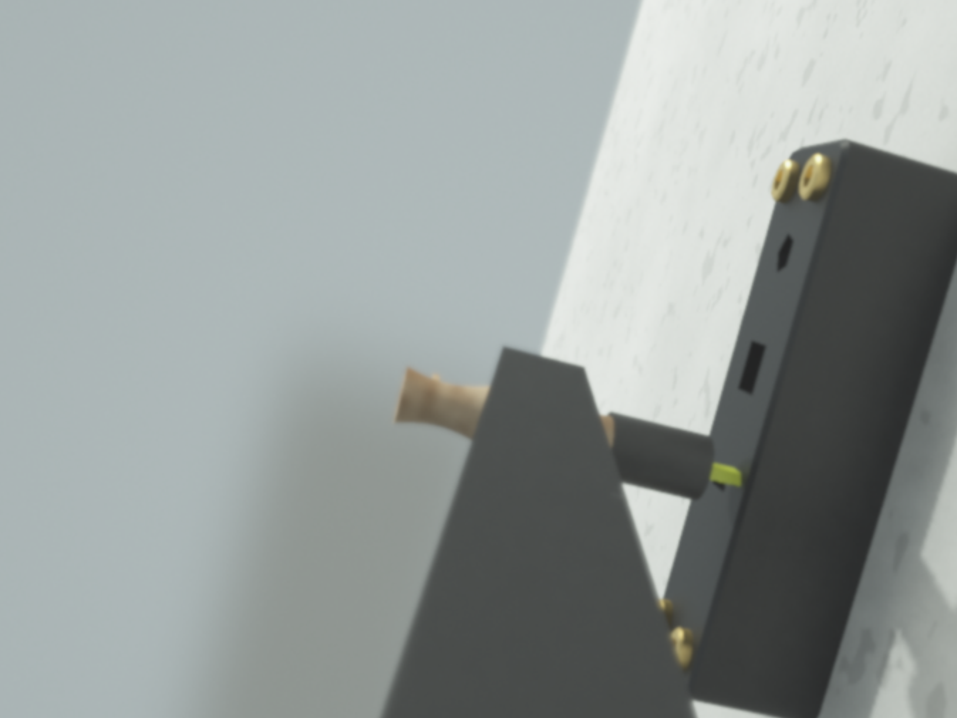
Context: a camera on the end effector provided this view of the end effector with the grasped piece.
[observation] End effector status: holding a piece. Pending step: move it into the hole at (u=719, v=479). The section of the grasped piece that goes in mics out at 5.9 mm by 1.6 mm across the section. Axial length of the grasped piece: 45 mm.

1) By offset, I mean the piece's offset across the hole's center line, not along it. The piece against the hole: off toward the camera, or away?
toward the camera

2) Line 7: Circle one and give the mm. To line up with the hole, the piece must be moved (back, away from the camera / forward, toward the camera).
Back, away from the camera, 7.0 mm

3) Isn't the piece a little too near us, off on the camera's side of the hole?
Yes

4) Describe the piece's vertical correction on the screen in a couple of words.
Move it down

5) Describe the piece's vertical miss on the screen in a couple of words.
Too far up

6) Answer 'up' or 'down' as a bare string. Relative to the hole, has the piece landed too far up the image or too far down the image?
up
